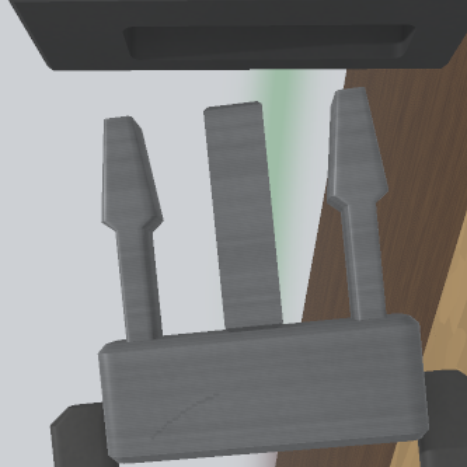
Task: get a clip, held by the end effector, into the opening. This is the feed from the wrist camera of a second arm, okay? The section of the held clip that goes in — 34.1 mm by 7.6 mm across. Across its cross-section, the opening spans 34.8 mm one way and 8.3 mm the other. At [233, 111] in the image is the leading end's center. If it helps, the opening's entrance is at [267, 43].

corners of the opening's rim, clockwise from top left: [120, 26], [418, 24], [402, 58], [131, 60]
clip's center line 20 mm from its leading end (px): [249, 275]
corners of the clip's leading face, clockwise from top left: [102, 118], [365, 86], [357, 104], [116, 133]
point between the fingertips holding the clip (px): [261, 388]
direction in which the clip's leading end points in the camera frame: [-0.10, -0.99, -0.02]
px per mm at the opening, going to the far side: 4.1
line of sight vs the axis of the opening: 62 deg
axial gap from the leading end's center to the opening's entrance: 0.88 cm
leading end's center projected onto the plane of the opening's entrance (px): [234, 42]
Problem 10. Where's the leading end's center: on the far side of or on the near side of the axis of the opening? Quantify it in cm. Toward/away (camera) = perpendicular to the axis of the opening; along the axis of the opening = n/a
0.03 cm to the near side
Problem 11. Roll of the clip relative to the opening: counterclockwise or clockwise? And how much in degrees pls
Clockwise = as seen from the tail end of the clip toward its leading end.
3 deg counterclockwise
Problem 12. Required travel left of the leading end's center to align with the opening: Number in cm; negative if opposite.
-0.40
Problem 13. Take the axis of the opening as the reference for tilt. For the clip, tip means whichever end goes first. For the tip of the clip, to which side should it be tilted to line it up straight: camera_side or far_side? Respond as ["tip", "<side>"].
["tip", "far_side"]
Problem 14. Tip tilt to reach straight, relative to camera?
8° away from the camera.
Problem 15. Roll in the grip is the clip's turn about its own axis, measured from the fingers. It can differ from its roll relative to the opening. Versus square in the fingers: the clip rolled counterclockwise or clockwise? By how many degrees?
3 deg counterclockwise
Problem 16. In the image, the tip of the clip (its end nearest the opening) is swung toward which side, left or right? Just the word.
left
